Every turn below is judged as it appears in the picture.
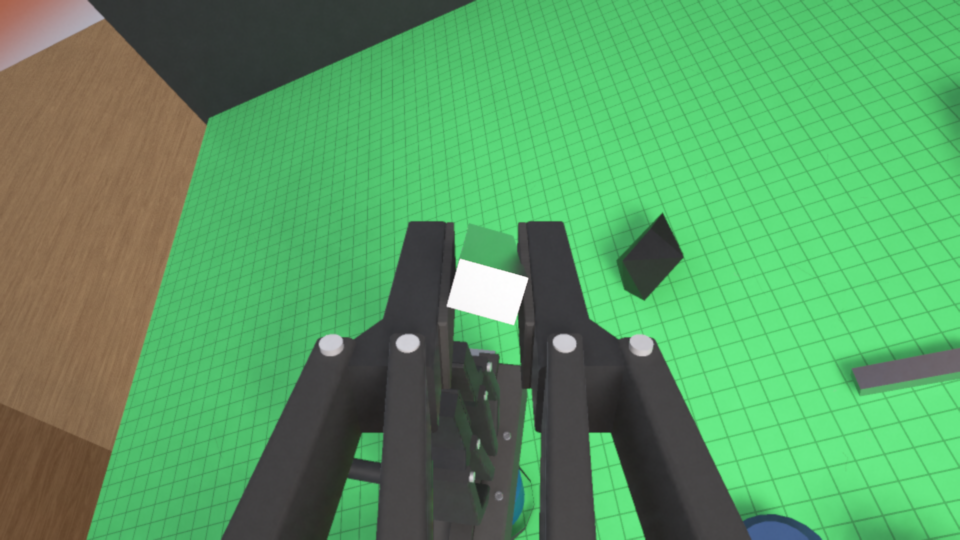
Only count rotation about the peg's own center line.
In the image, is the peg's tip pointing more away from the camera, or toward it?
away
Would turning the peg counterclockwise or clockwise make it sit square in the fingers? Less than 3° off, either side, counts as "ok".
counterclockwise
